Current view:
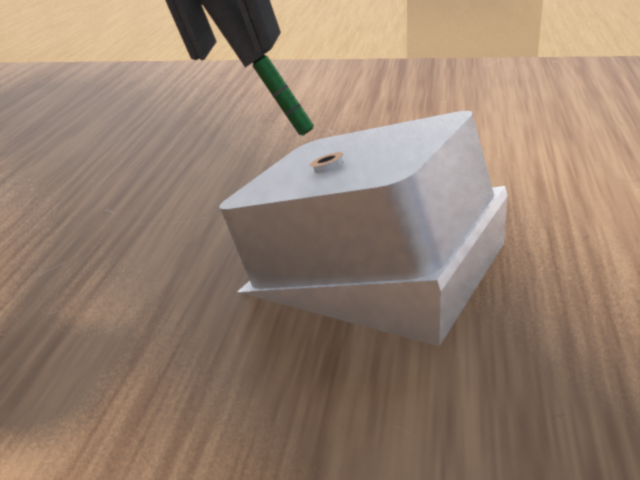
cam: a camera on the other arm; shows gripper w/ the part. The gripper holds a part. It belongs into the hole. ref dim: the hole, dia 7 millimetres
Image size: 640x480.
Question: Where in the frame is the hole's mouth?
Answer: [326, 159]

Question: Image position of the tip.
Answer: [308, 132]

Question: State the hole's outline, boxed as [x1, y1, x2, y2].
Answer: [317, 155, 335, 163]

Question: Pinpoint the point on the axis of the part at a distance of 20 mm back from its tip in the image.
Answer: [275, 83]

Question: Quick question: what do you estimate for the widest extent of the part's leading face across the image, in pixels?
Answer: 13

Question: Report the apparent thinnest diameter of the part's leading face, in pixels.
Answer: 1

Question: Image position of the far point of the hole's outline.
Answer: [325, 157]

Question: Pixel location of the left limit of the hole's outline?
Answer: [317, 162]

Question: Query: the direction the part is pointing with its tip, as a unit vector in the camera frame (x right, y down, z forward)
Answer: [0.56, 0.80, 0.22]

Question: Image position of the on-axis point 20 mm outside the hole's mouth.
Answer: [307, 106]

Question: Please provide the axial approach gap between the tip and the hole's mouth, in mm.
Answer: 11.7

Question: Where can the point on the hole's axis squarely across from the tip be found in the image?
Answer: [315, 128]

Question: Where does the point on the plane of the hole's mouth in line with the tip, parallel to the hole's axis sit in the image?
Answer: [318, 163]

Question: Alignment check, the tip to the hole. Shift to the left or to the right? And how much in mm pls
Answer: 2.9 mm right

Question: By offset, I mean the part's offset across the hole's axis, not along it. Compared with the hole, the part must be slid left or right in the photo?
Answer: Right

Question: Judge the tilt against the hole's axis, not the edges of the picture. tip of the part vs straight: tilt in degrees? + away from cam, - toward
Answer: -6°

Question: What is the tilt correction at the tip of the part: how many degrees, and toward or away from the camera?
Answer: 6° away from the camera

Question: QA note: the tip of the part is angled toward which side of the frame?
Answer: Right

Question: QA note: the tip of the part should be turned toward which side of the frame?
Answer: Left
